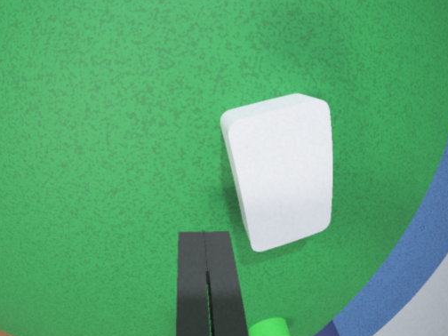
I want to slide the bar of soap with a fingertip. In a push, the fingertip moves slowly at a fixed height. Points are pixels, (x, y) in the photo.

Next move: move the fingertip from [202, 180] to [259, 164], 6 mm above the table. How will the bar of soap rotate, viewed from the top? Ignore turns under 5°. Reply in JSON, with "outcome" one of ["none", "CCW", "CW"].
{"outcome": "CW"}
